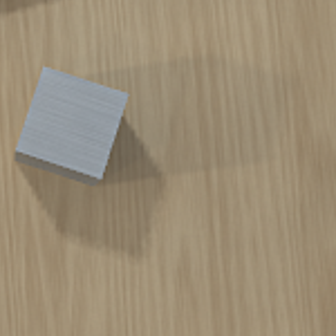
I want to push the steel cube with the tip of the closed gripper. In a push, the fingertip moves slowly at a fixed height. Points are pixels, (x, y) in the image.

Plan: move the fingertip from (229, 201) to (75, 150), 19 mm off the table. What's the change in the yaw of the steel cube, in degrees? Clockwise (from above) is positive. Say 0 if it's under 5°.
16
